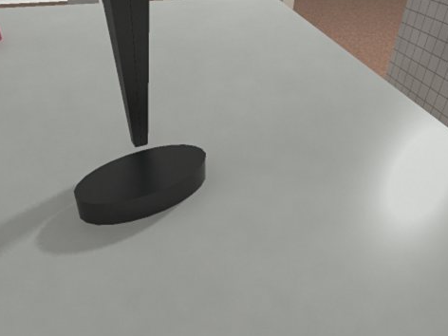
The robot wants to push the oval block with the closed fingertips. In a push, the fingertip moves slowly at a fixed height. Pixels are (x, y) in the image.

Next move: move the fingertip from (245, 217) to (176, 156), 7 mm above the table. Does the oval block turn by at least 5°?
Yes
